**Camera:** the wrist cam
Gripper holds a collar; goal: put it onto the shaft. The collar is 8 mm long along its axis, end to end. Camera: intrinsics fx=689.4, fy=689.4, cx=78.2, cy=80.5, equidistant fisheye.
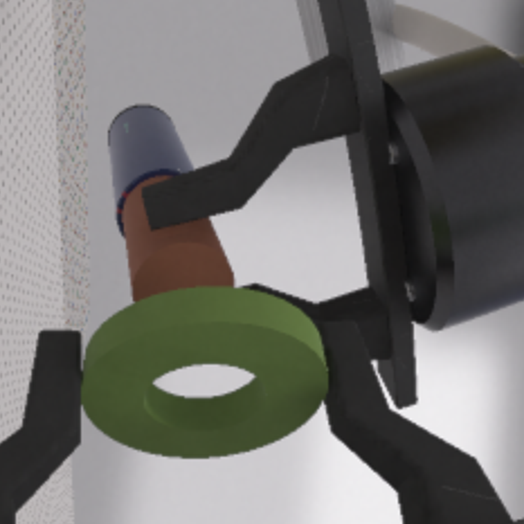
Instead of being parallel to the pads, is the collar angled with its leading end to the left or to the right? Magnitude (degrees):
Right, 4 degrees
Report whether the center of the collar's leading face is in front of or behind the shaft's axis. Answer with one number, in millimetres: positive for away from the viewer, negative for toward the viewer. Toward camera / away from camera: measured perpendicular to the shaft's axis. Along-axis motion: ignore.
7.5
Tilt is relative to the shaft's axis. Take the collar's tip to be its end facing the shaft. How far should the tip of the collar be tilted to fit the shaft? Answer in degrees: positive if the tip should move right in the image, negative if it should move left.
-10°
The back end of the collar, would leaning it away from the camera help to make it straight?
No
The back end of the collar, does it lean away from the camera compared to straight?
Yes
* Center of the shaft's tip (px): (183, 289)
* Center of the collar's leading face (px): (203, 365)
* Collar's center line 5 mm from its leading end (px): (204, 385)
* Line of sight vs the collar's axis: 53 degrees
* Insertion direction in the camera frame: [0.01, -0.18, 0.98]
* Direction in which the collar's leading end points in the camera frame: [0.09, -0.50, 0.86]
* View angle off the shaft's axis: 29 degrees
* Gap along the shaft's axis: 18.6 mm
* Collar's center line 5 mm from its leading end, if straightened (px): (207, 379)
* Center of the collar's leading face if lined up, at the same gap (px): (196, 334)
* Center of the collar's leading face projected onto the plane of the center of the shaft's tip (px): (190, 318)
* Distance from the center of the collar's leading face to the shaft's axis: 7.5 mm
